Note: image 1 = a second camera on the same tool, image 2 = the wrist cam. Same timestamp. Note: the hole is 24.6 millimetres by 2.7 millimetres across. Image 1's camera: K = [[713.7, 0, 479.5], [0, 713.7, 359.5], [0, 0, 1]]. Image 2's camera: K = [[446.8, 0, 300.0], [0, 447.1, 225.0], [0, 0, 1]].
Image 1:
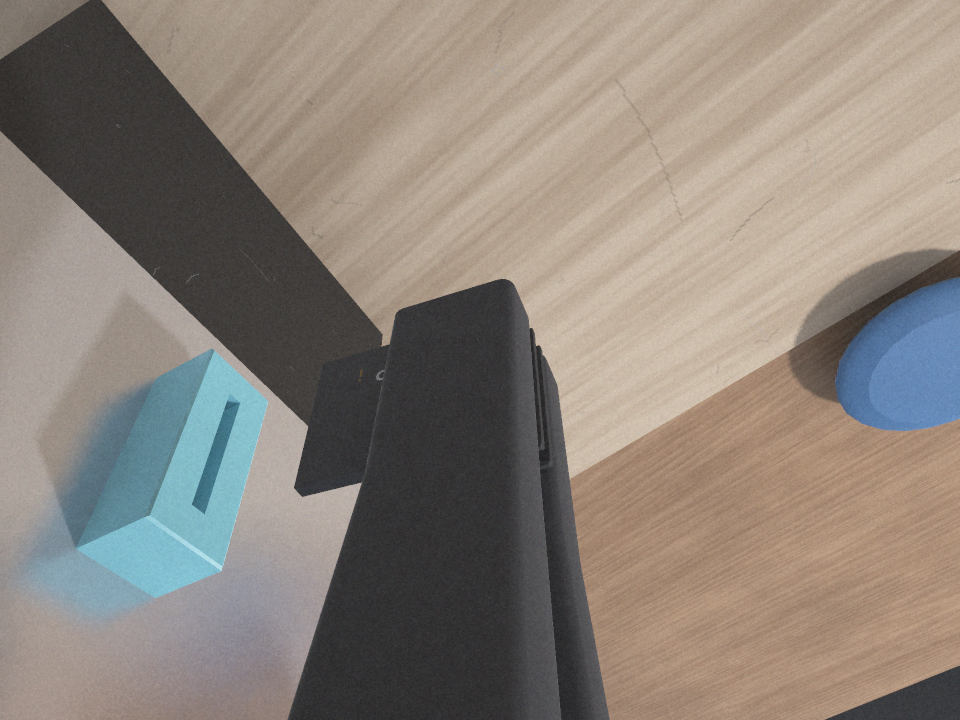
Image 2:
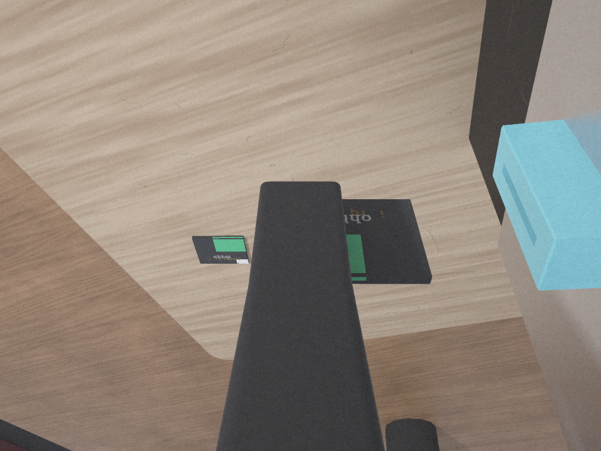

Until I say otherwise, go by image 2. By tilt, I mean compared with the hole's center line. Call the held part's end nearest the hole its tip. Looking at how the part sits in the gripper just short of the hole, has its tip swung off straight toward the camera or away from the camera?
Its tip has swung 8° away from the camera.
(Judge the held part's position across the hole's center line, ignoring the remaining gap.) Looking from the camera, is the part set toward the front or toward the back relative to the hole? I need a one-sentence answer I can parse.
It is set toward the front.
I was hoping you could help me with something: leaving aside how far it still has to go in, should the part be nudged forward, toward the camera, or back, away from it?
back
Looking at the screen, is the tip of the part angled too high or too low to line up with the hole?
Too low
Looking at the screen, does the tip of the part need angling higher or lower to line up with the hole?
Higher
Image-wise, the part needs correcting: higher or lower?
Higher
